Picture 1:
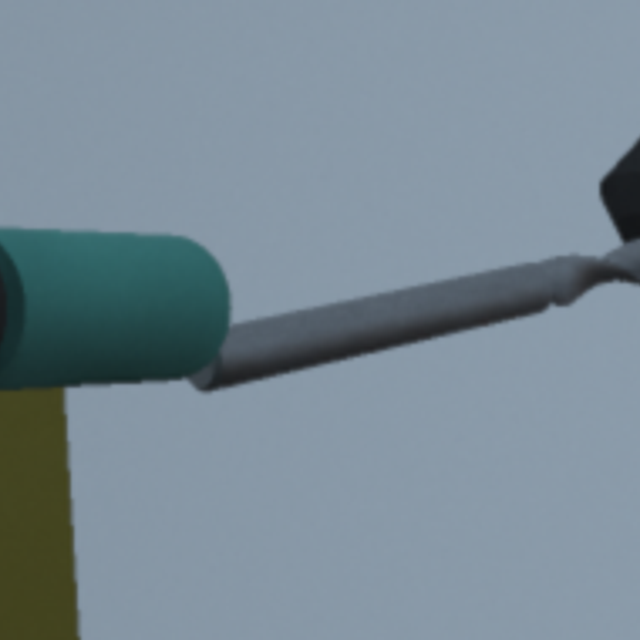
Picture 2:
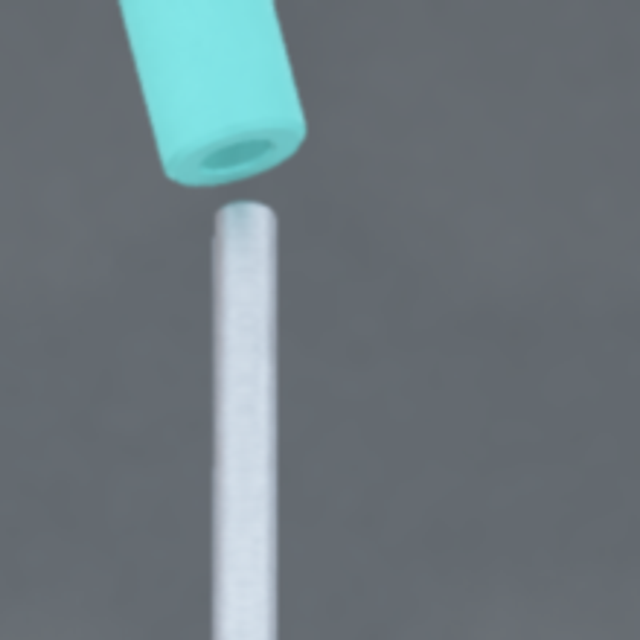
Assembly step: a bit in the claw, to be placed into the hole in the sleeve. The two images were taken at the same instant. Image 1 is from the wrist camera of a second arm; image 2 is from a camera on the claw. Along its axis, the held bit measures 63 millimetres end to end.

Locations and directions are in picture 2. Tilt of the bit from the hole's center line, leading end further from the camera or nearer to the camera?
further
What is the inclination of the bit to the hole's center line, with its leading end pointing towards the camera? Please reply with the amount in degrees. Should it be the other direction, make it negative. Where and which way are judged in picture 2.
-11
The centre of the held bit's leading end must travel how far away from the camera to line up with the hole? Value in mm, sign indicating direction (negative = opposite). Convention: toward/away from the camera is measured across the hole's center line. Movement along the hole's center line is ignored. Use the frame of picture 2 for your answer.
-3.2
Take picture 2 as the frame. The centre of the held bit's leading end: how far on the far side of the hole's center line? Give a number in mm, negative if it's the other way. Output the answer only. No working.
3.2
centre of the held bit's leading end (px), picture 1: (196, 363)
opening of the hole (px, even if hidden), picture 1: (172, 308)
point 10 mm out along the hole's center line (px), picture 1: (276, 307)
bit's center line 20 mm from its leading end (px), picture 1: (446, 307)
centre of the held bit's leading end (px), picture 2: (245, 212)
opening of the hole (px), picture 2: (236, 157)
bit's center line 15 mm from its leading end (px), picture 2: (244, 455)
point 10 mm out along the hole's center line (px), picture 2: (281, 325)
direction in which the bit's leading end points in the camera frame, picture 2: [0.01, -0.98, 0.17]
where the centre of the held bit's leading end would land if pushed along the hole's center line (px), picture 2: (235, 176)
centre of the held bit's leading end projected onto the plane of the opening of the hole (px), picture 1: (172, 364)
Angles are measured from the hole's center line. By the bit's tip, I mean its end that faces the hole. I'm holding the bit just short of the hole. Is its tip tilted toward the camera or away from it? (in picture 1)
Away from the camera.
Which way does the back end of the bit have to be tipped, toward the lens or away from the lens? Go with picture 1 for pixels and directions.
Away from the lens
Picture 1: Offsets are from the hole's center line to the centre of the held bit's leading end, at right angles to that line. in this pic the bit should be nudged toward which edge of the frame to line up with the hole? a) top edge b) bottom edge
a
